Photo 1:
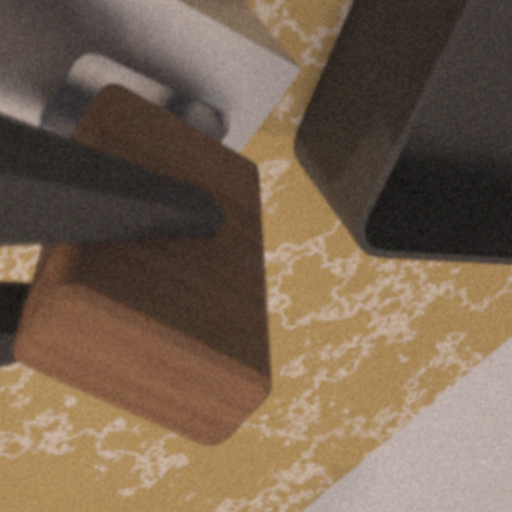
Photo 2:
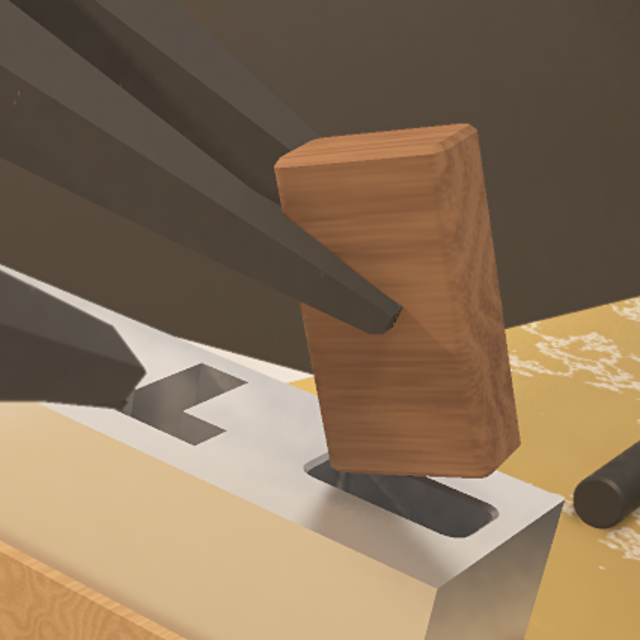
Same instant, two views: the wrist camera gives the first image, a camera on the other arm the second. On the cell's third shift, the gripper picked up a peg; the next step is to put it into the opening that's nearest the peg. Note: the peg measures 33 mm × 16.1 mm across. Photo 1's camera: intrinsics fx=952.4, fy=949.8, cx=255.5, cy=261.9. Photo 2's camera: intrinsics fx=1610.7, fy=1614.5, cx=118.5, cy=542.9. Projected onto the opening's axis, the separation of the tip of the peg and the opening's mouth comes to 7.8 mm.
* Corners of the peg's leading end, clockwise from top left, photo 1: (111, 82), (257, 167), (216, 218), (73, 140)
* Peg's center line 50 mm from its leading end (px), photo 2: (380, 193)
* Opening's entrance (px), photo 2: (400, 490)
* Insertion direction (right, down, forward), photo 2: [-0.12, 0.86, 0.49]
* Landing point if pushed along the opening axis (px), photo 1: (153, 131)
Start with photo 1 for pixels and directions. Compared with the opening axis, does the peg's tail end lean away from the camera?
No
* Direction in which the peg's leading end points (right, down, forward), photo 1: [-0.03, -0.60, 0.80]
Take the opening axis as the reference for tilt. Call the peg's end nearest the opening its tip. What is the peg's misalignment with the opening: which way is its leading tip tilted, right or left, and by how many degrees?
Right, 17 degrees
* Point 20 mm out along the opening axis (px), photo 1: (172, 185)
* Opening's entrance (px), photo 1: (139, 123)
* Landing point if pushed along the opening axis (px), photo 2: (416, 497)
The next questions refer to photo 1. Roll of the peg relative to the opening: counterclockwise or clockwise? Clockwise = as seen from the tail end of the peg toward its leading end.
Counterclockwise
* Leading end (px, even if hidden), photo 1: (166, 153)
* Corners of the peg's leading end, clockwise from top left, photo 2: (334, 472), (369, 442), (518, 447), (486, 479)
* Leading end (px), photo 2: (425, 460)
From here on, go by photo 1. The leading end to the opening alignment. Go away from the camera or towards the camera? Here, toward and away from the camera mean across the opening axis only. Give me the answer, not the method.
Towards
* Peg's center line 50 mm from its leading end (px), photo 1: (149, 333)
